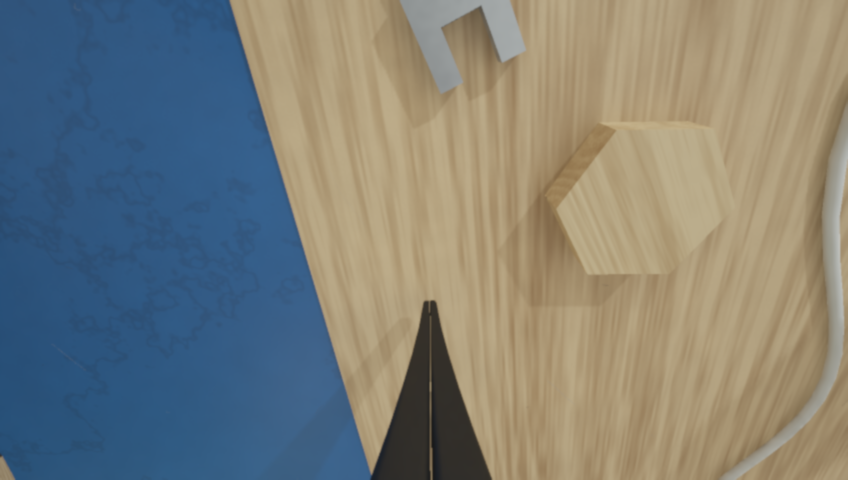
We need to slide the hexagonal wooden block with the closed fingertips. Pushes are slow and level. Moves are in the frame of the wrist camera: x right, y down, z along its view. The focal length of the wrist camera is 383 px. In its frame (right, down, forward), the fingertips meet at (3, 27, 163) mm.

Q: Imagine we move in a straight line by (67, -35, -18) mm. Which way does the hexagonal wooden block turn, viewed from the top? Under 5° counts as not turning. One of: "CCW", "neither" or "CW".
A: neither
